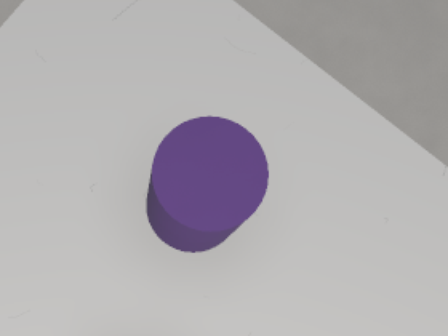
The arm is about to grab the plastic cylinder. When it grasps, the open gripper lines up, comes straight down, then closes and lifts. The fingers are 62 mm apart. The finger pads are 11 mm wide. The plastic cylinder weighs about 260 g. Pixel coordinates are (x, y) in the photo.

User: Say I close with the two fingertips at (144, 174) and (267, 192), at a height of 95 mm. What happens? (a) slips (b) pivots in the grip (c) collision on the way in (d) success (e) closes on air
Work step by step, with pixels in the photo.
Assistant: Way in: clear.
The fingers overlap it by 21 mm from their tips.
Width at the pads: 55 mm
Once gripped, the pads press on it head-on.
Weight: about 260 g
Center of mass: (200, 191), 2 mm horizontally from the middle of where it's gripped
The pads can hold that.
Answer: d
